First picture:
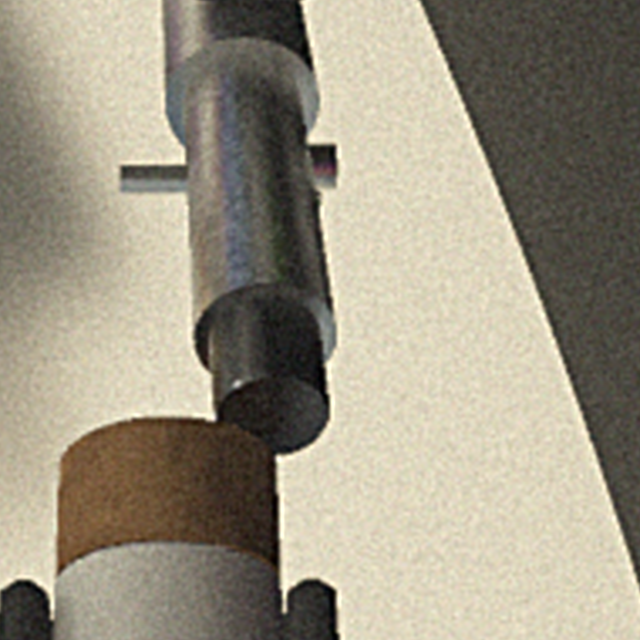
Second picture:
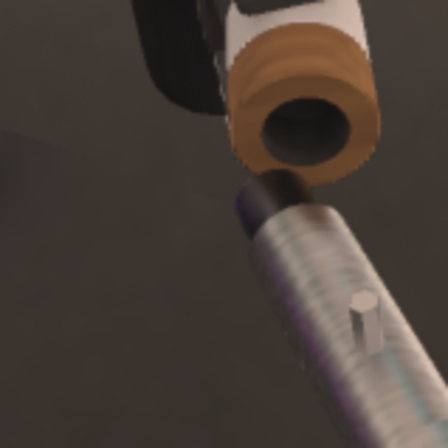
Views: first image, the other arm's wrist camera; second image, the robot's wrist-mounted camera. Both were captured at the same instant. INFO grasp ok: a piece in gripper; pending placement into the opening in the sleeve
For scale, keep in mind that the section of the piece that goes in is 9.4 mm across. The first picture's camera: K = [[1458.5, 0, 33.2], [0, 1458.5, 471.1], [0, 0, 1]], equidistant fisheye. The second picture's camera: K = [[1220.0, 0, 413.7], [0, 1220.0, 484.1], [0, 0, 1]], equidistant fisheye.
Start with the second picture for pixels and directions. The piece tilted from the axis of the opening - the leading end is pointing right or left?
Left
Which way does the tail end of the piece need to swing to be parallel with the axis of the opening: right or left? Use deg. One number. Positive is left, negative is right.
17
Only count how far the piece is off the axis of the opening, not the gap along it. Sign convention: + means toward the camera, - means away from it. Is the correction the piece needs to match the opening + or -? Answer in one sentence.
The correction is +.
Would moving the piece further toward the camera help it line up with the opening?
Yes
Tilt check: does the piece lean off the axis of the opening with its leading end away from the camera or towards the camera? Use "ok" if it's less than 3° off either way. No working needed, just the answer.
ok
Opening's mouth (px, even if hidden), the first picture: (168, 466)
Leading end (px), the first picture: (272, 418)
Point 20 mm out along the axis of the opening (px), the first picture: (166, 264)
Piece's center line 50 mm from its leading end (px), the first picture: (240, 84)
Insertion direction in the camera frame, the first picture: [-0.04, 0.89, -0.45]
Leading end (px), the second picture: (270, 198)
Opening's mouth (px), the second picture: (305, 132)
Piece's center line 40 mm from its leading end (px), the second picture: (404, 432)
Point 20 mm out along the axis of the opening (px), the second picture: (319, 248)
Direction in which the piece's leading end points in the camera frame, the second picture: [-0.41, -0.74, 0.54]
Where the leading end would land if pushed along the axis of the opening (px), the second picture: (270, 190)
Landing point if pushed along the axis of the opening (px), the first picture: (272, 434)
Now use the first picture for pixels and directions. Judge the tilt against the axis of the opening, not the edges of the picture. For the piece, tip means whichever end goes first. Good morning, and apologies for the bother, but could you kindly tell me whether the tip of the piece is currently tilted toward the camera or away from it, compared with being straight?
Toward
